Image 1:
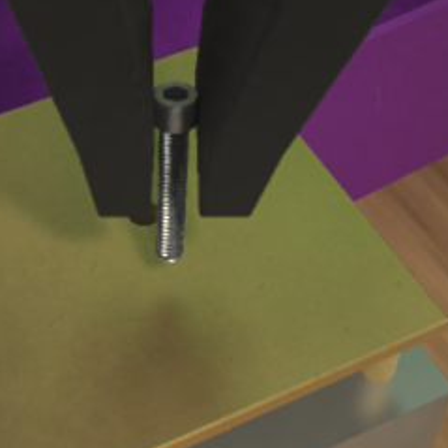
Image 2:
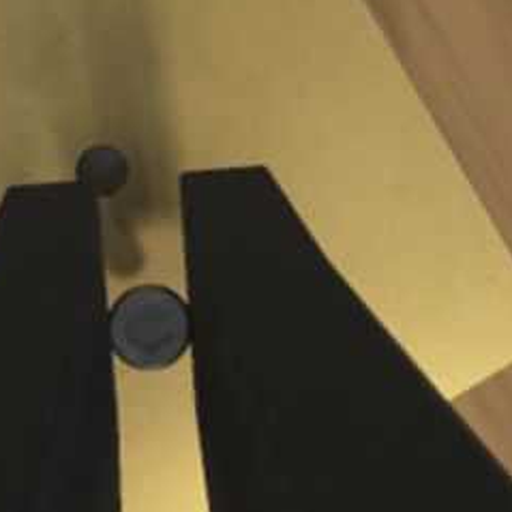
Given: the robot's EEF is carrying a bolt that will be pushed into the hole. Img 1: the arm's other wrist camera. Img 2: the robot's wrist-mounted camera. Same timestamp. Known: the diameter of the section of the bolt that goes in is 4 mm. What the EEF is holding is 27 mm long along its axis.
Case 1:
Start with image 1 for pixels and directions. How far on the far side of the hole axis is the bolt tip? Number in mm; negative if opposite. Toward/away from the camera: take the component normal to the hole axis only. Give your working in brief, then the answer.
Tip at x=169, y=252, hole at x=144, y=213
Gap along the axis ≈ 6.7 mm
Pushed straight in, it lands at x=167, y=281
Its miss has a component of 67.5 px nearer to the camera
Scale that way ≈ 5.28 px/mm
Offset = 67.5 / 5.28 = 12.8 mm
=> -12.8

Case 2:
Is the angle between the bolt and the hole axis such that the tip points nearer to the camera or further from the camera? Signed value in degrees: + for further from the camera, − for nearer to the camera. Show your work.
If it were straight, the bolt would be seen about 39° from end-on
It's seen about 46° from end-on
Its tail end leans 46 - 39 = 7° further from the camera, so its tip points nearer to the camera
=> -7

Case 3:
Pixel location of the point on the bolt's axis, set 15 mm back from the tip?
x=172, y=170

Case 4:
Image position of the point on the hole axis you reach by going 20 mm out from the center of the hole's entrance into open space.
x=146, y=119

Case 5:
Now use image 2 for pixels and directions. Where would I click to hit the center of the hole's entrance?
x=102, y=171

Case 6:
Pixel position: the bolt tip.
x=148, y=315

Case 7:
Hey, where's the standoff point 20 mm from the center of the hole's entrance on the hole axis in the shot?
x=97, y=187

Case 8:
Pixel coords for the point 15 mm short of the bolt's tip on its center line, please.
x=149, y=321

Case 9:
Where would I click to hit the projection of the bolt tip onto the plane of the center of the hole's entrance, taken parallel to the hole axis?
x=147, y=304

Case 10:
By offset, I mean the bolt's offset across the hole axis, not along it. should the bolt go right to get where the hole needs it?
no

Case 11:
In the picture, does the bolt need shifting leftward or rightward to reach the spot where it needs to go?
It needs shifting leftward.

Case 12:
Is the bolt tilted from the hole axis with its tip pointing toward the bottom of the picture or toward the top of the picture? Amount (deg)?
8° down

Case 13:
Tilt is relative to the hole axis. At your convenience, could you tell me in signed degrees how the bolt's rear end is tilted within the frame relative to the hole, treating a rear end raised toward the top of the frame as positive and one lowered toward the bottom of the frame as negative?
+8°
